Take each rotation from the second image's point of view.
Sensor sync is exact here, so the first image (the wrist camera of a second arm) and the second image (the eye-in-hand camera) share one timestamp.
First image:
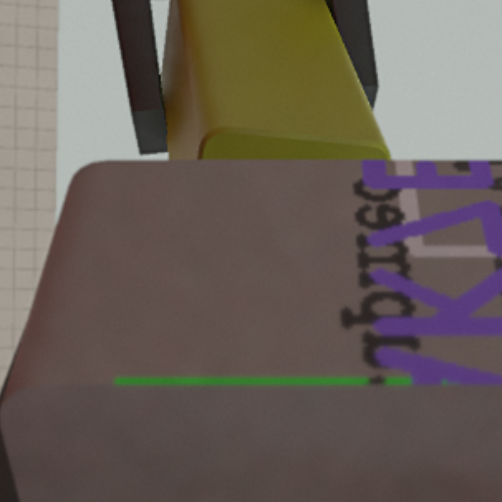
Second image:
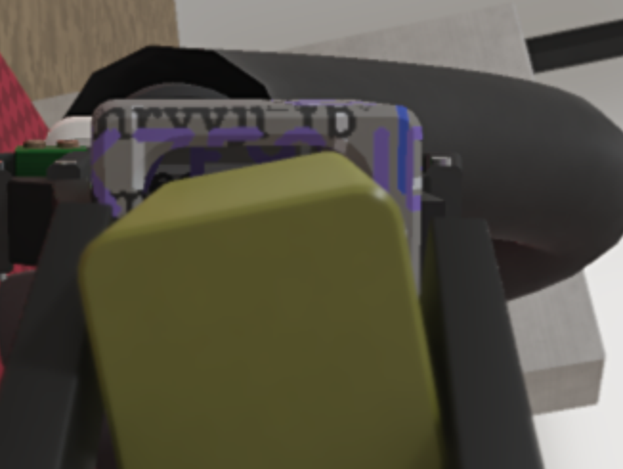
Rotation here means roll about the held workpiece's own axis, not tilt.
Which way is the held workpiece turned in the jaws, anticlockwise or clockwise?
anticlockwise

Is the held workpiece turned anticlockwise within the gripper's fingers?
yes
